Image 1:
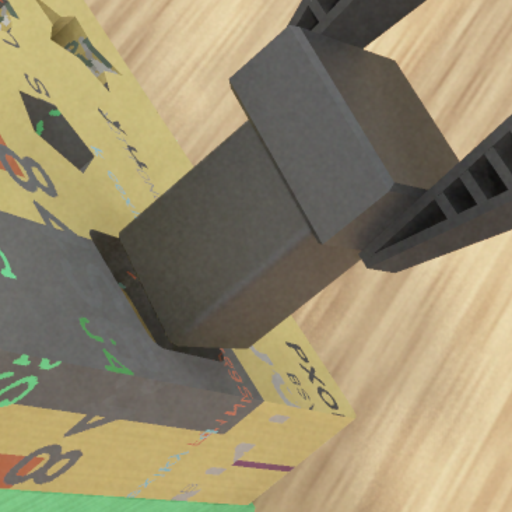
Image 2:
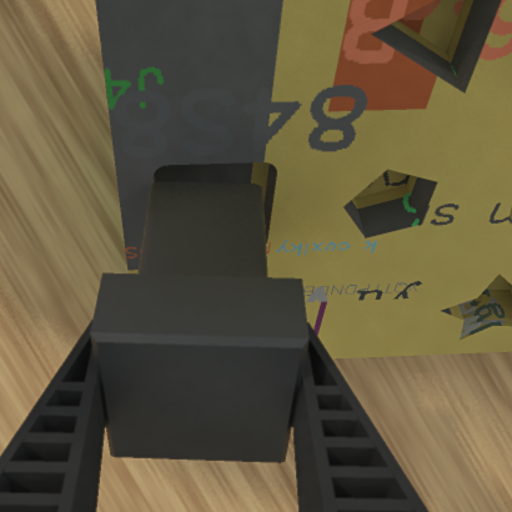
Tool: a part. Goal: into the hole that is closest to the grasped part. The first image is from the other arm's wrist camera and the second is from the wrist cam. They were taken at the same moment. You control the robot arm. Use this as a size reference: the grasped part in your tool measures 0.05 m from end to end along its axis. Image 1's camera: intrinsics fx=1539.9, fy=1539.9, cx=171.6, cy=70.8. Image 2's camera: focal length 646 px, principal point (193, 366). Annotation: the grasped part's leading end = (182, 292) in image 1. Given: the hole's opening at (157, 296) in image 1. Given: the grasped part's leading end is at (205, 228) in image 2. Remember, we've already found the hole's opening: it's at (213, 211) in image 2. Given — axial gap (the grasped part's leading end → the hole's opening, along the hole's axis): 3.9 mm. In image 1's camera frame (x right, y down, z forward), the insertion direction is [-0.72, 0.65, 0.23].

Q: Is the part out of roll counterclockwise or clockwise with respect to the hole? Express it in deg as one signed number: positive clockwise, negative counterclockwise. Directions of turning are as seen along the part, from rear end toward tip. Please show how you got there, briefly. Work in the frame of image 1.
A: Across its tip, its midline runs from (156, 239) to (210, 346)
Matched to the hole, that would run from (156, 239) to (210, 346)
So it's rolled about 0°
Answer: 0

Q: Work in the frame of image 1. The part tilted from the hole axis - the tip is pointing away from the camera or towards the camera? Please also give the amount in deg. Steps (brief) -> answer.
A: If it were straight, the part would be seen about 72° from end-on
It's seen about 62° from end-on
Its rear end leans 72 - 62 = 10° towards the camera, so its tip points away from the camera
Answer: 10° away

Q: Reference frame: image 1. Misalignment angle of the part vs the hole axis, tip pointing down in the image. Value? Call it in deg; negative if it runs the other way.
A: -1
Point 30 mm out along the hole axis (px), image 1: (285, 185)
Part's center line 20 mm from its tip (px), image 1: (264, 224)
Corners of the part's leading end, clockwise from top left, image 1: (116, 234), (193, 244), (247, 348), (170, 345)
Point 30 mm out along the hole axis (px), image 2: (224, 320)
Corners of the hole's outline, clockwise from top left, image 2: (152, 165), (279, 161), (266, 250), (157, 253)
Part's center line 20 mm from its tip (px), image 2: (203, 289)
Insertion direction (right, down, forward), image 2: [-0.05, -0.84, 0.55]
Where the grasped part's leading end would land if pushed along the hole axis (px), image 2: (204, 215)
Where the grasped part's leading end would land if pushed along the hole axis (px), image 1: (166, 306)
